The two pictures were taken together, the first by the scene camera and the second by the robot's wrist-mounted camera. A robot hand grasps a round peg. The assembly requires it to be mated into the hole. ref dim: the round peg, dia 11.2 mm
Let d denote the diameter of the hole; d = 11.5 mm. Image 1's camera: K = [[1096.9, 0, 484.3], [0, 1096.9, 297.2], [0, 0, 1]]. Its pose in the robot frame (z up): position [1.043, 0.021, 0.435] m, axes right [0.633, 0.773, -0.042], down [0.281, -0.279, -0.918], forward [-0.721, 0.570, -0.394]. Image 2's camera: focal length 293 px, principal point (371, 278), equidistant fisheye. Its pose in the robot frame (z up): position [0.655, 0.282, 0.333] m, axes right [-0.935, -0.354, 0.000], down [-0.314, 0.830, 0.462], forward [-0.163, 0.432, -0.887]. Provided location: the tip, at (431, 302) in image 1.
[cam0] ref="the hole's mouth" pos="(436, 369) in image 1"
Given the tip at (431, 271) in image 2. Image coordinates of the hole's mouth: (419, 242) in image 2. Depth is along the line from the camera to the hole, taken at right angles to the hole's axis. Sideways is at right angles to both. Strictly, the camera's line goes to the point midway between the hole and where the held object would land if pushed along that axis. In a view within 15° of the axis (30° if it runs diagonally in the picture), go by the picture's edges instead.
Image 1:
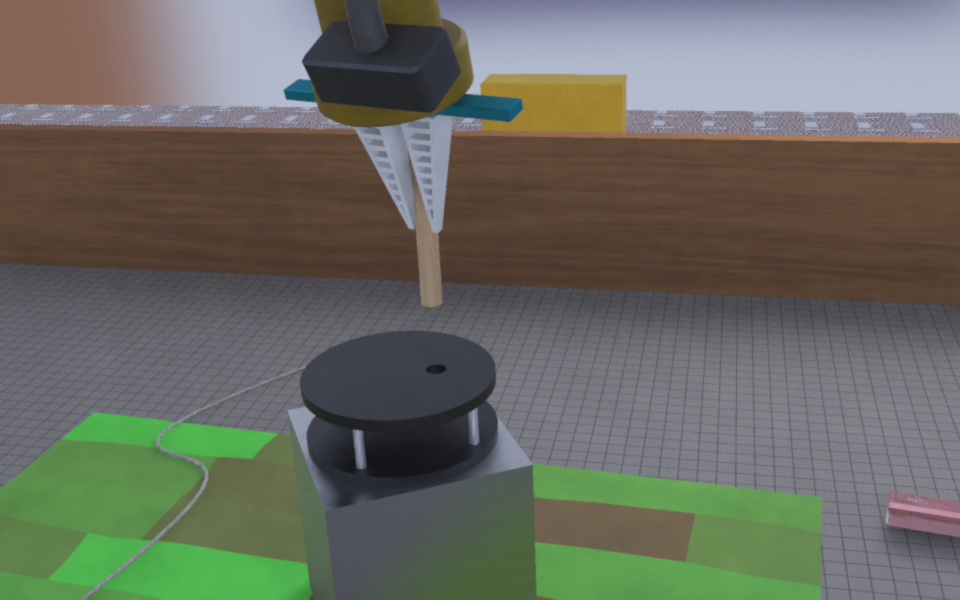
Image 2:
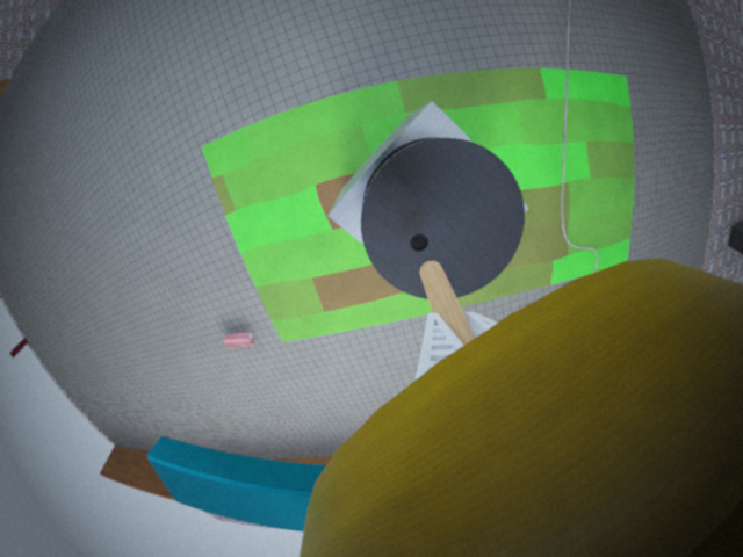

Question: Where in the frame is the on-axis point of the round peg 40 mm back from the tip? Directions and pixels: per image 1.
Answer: (427, 231)
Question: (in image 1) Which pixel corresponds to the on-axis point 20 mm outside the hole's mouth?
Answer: (433, 336)
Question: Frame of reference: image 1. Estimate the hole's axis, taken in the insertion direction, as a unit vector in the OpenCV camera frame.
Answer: [0.04, 0.92, 0.39]
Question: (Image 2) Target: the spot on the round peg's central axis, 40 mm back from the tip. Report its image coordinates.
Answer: (449, 318)
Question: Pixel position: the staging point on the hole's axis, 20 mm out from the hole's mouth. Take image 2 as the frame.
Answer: (424, 255)
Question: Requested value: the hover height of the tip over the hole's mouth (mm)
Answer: 39.6 mm
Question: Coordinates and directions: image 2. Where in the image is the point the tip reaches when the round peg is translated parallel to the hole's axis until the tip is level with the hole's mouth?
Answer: (419, 242)
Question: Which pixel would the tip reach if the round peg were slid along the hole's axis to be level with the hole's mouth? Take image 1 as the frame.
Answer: (436, 369)
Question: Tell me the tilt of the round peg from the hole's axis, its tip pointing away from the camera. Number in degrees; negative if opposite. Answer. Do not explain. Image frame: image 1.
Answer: 0
